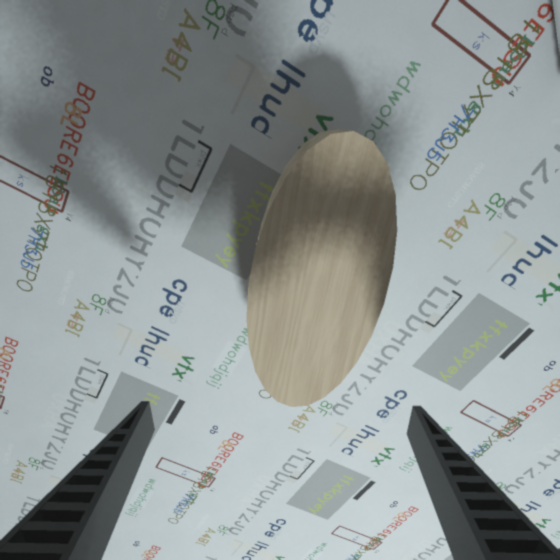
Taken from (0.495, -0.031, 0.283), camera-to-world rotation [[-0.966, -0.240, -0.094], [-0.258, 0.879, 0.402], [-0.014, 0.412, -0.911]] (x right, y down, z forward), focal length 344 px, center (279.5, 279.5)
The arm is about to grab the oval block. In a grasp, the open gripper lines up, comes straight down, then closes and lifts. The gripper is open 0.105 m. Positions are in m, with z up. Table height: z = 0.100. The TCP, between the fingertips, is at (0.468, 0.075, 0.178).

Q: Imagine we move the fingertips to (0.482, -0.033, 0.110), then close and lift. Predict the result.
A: A finger catches its edge, and pushes it aside.

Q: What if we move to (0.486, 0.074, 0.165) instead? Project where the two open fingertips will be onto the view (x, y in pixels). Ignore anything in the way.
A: (123, 383) and (363, 386)

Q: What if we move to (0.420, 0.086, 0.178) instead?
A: (260, 455) and (503, 459)

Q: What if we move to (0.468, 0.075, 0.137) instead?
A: (180, 354) and (383, 357)

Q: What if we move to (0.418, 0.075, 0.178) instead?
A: (271, 439) and (520, 444)
